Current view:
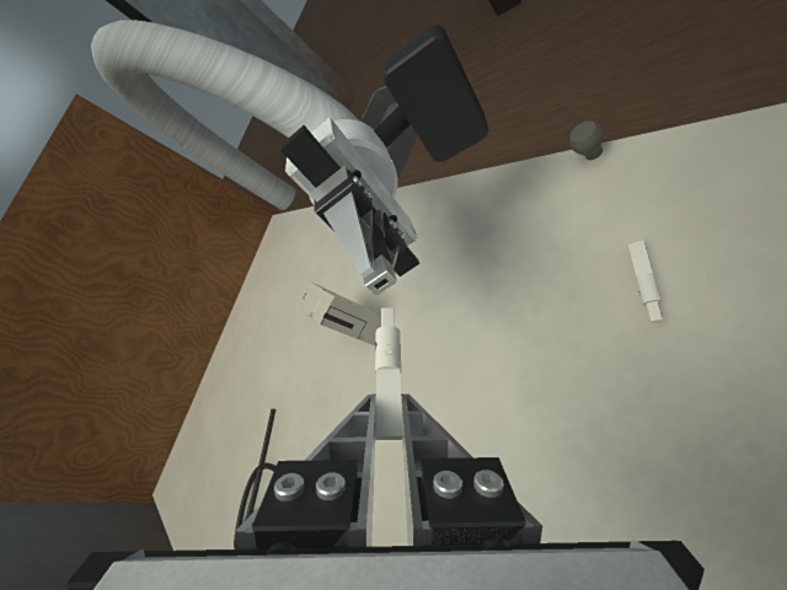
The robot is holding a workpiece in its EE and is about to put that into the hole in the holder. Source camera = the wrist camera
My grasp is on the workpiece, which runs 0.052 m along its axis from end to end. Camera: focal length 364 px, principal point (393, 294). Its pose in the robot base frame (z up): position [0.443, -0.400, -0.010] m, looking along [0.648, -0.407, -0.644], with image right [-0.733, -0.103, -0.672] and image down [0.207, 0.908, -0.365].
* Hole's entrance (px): (381, 284)
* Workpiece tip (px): (387, 309)
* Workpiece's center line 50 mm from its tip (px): (388, 432)
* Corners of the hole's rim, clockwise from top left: (373, 286), (385, 278), (389, 282), (377, 290)
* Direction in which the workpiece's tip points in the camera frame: [-0.02, -0.72, 0.69]
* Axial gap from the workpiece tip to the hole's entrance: 12.4 mm
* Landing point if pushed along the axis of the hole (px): (382, 290)
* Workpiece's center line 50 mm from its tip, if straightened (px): (415, 423)
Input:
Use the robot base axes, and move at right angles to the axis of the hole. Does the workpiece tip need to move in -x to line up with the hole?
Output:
Yes
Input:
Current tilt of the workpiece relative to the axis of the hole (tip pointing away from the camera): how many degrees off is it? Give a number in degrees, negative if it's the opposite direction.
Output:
-3.5
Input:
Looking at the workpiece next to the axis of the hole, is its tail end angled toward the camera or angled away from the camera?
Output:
Away
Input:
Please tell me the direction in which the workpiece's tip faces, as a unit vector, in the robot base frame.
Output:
[0.31, -0.93, -0.17]
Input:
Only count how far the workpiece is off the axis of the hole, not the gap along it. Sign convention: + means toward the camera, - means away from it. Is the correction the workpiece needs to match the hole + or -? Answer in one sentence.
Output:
The correction is +.
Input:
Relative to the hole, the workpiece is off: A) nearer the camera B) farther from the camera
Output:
B
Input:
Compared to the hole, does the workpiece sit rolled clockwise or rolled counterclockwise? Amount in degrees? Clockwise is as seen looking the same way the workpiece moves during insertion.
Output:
Unclear from this view: probably between 44.0° clockwise and 14.0° clockwise. A closer look or another angle would help.
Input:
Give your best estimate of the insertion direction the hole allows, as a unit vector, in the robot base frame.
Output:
[0.48, -0.87, -0.12]
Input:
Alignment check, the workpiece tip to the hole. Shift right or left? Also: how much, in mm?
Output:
Left, 0.1 mm
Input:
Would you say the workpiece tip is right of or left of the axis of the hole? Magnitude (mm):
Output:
Right, 0.1 mm
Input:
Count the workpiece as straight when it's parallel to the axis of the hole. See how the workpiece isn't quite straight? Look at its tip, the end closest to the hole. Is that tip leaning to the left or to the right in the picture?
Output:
Right
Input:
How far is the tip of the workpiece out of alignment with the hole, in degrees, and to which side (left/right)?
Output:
10.0 degrees, right
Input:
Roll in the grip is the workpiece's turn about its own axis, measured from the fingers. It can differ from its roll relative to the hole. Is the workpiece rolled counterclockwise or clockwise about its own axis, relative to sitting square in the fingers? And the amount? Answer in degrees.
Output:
Can't tell exactly from this view: probably between 20.0° clockwise and 10.0° counterclockwise. I'd look again from closer, or from another side.
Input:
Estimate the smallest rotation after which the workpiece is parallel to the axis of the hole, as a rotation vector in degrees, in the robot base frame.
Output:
[-2, -3, 10]
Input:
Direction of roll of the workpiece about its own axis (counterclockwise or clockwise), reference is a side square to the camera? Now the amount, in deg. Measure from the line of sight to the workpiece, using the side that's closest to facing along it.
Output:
Can't tell exactly from this view: somewhere between 5.0° clockwise and 25.0° counterclockwise. A closer look or another angle would help.
